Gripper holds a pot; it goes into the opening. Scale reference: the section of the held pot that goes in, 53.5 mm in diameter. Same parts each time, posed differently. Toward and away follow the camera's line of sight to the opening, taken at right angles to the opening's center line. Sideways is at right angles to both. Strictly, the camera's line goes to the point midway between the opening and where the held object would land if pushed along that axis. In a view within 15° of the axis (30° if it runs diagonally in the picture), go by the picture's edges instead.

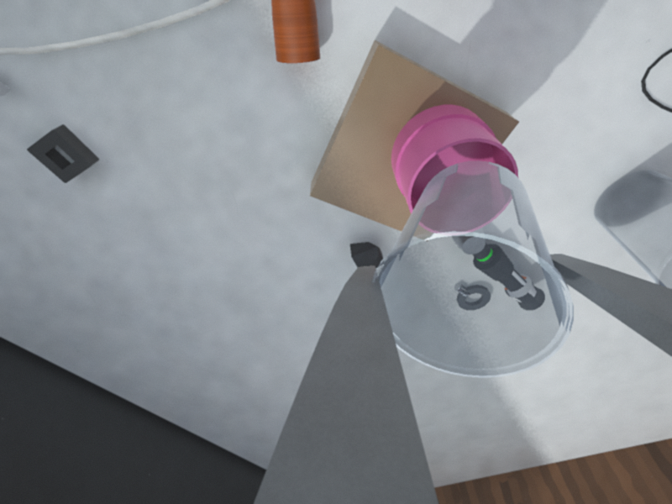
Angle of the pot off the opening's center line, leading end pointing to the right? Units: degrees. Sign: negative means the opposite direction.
14.4
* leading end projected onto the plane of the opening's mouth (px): x=462, y=195

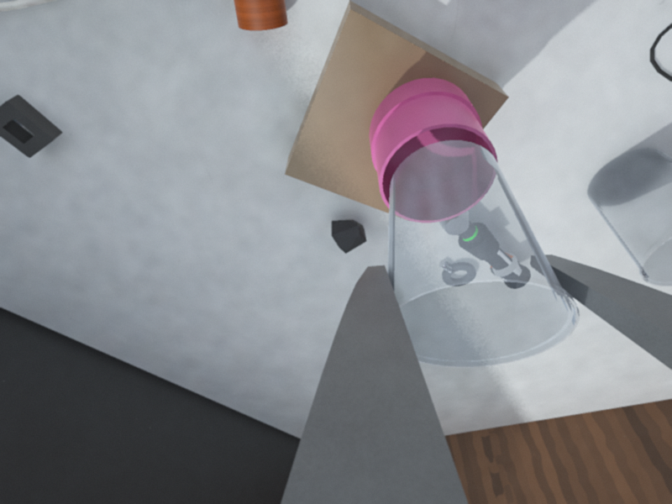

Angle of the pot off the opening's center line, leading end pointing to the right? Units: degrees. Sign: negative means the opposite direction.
5.0
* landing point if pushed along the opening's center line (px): x=440, y=179

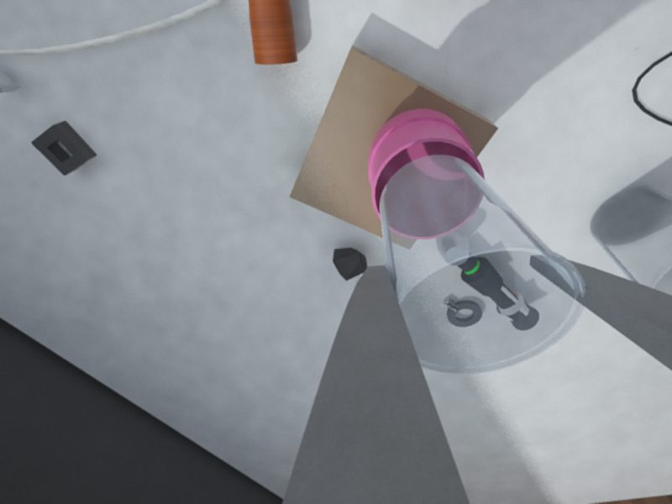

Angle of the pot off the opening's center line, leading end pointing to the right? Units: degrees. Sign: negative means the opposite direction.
-3.4
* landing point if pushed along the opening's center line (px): x=427, y=196

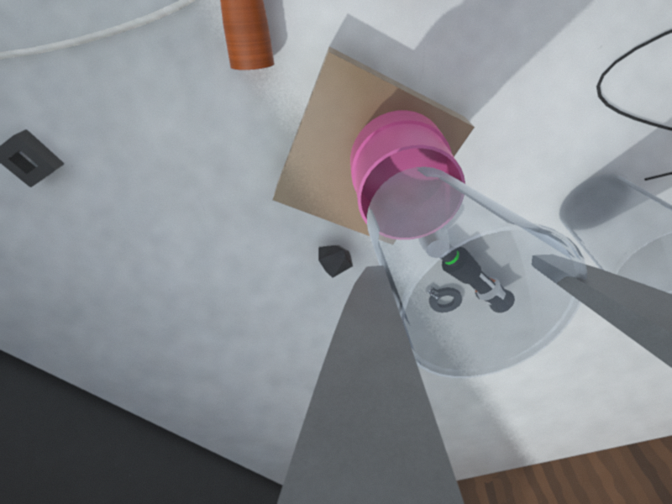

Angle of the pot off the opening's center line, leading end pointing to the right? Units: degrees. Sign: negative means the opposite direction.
-9.3
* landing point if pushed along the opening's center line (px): x=410, y=203

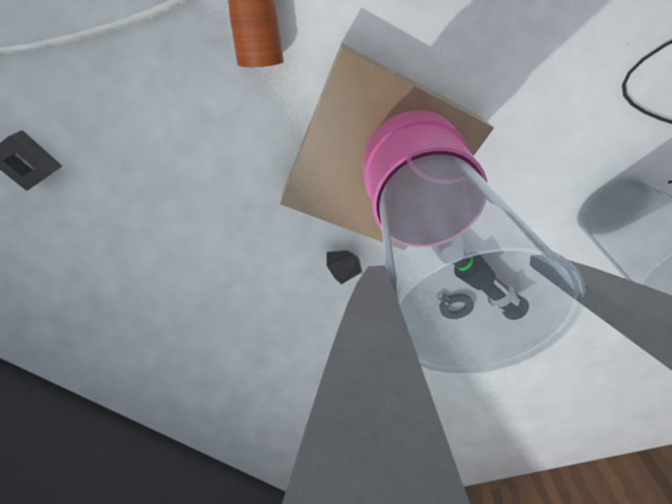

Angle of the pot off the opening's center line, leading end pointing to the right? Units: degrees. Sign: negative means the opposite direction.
0.0
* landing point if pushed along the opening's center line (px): x=429, y=202
